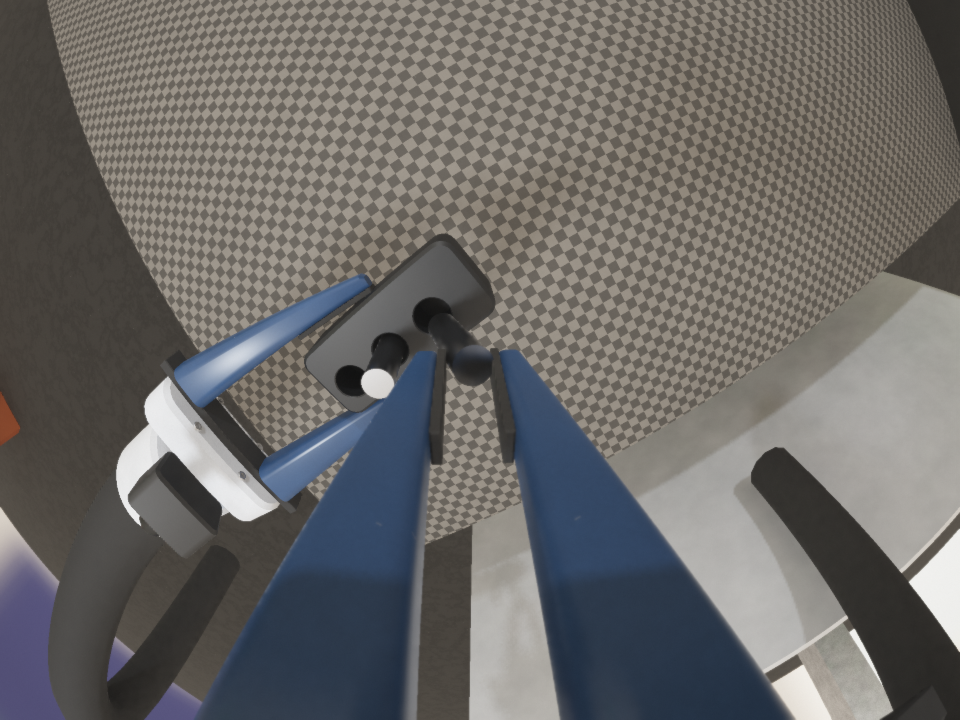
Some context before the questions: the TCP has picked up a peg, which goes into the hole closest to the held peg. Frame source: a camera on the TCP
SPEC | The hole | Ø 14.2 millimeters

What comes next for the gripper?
Swing the peg's tail end 10 deg left and 10 deg farther from the camera, pivoting on its leading end. Shift the peg 4 mm left and 3 mm closer to the camera. Then push it straight in.
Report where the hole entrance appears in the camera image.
(432, 316)
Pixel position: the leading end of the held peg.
(442, 327)
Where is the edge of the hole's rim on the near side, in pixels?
(435, 298)
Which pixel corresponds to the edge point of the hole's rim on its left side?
(413, 313)
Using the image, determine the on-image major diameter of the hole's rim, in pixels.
38 px
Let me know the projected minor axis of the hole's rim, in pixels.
36 px
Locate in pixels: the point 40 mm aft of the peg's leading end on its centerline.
(465, 356)
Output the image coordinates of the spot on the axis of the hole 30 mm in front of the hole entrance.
(426, 348)
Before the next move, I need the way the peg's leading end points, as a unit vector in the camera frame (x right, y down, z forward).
[-0.24, -0.27, 0.93]
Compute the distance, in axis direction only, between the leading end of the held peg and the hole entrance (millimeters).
3 mm
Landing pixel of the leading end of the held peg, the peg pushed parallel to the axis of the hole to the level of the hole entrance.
(443, 325)
